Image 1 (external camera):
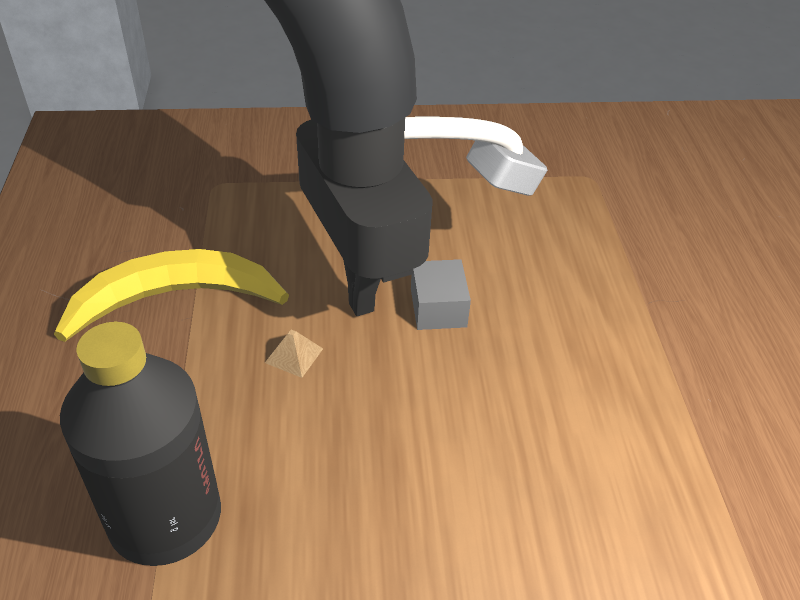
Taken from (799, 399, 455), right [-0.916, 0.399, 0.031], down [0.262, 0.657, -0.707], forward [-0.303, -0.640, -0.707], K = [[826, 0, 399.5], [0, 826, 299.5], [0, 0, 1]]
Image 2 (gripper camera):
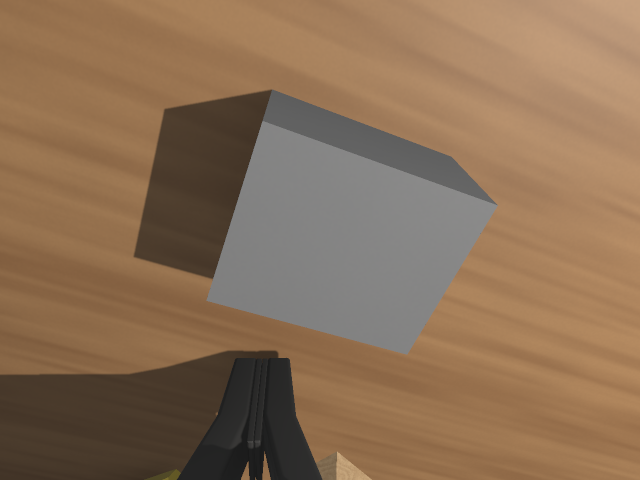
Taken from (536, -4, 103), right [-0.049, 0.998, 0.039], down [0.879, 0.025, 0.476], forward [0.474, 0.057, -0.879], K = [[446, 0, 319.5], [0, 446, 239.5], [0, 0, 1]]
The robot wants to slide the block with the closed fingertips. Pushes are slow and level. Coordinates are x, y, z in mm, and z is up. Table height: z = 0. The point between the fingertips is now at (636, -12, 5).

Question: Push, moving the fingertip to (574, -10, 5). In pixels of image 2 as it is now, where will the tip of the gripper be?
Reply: (267, 179)

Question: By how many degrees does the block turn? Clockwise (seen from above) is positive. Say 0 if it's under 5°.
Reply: 34
